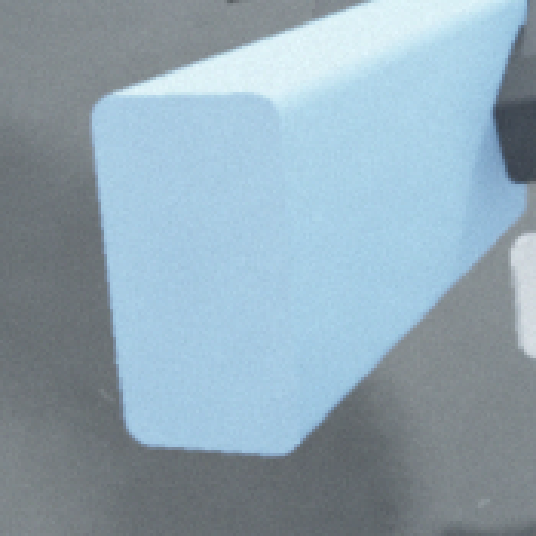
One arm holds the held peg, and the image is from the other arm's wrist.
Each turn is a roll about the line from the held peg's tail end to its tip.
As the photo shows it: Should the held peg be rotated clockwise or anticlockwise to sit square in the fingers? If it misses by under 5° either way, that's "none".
anticlockwise
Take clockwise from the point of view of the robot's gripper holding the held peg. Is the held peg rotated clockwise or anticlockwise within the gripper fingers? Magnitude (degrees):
anticlockwise, 9°
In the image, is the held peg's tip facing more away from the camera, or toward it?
toward
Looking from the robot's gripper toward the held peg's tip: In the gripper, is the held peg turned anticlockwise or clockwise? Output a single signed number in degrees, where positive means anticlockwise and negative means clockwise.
9
